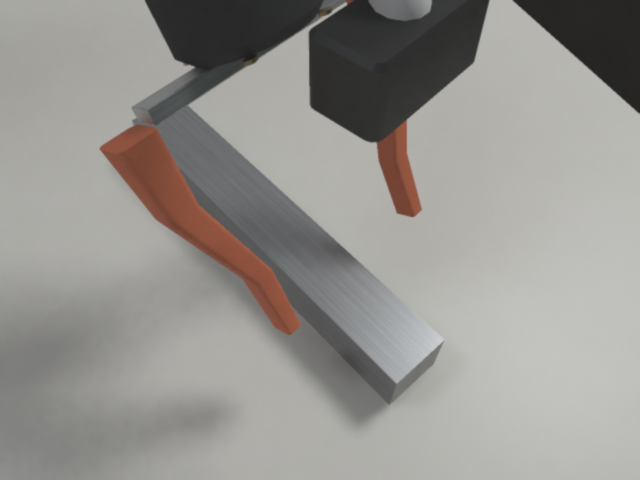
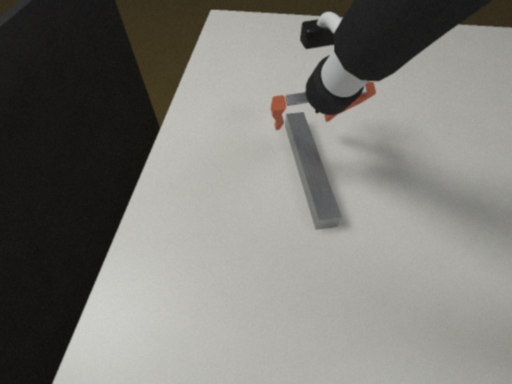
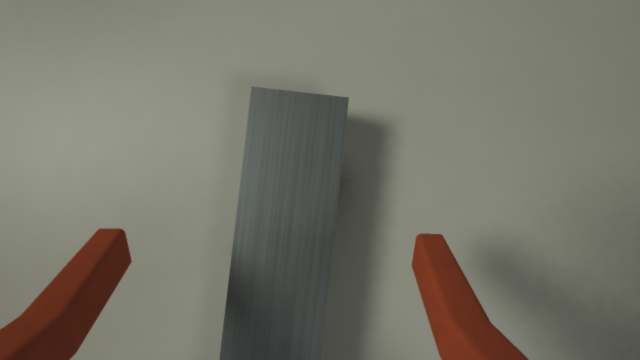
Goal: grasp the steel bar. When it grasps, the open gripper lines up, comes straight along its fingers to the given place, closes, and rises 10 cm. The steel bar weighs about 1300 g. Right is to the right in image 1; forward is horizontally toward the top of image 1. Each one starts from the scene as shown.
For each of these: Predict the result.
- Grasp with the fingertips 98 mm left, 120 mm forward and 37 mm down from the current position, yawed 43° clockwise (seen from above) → It slips out as the fingers close.
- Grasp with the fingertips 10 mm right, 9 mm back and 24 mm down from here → It swings in the fingers, since they grip too far from its center of mass.
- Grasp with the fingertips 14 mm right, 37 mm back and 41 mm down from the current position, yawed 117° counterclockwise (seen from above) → It slips out as the fingers close.
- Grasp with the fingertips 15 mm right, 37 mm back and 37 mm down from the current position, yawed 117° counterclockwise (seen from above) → It slips out as the fingers close.
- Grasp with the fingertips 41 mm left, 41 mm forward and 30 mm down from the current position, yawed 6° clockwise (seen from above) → It's held firmly, and lifts cleanly.
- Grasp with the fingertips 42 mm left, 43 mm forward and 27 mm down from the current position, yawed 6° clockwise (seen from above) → It's held firmly, and lifts cleanly.
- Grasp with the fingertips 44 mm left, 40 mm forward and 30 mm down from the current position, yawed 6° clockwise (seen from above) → It's held firmly, and lifts cleanly.
